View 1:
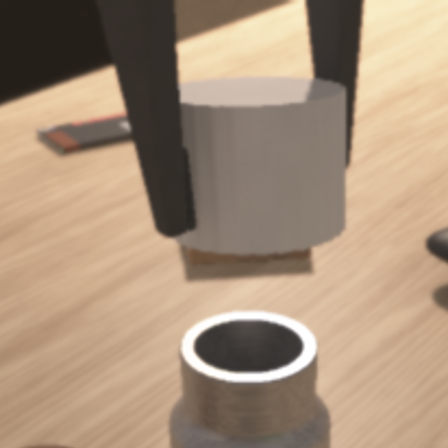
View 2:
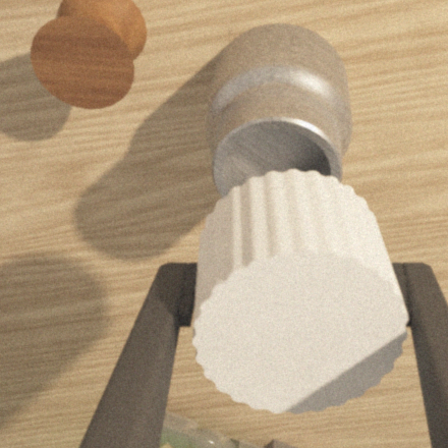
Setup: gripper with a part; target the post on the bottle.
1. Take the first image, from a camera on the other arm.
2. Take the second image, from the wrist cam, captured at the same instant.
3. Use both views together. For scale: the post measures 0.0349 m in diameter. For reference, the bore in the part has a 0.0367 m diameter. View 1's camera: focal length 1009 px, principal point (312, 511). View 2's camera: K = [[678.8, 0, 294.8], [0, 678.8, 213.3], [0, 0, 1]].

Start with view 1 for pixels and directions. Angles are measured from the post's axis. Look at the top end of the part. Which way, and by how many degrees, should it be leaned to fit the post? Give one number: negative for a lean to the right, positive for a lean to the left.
-2°
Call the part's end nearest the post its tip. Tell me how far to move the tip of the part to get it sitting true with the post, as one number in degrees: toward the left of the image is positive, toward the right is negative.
2°
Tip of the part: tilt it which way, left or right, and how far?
2° to the left
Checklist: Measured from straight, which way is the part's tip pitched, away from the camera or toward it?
The tip is pitched 8° toward the camera.
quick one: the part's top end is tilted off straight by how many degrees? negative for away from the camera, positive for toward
-8°
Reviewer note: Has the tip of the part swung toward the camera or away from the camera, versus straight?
The tip has swung 8° toward the camera.
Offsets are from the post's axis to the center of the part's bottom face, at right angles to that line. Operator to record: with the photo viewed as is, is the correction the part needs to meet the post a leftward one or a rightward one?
Leftward
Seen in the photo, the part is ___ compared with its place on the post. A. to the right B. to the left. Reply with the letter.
A
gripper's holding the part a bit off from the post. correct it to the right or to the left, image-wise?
to the left
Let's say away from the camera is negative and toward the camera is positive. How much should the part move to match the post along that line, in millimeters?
+2.7 mm
